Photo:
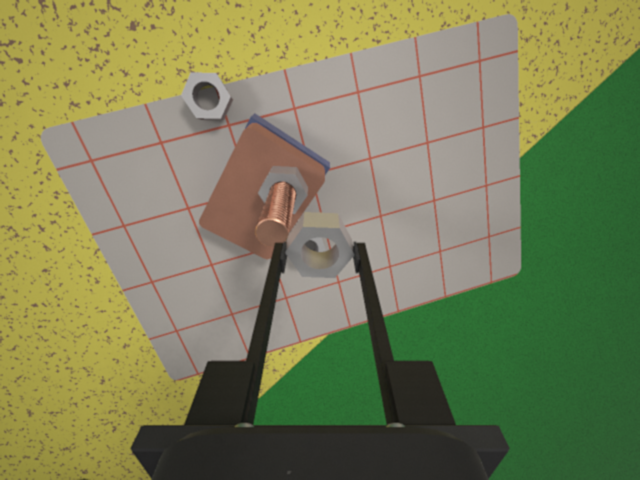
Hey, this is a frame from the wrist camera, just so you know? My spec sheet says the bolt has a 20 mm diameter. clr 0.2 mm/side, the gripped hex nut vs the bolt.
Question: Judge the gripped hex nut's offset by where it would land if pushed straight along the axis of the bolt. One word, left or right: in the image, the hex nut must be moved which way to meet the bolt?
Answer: left

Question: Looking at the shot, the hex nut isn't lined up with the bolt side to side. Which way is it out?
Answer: Right

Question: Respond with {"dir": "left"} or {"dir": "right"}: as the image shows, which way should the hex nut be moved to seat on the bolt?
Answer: {"dir": "left"}
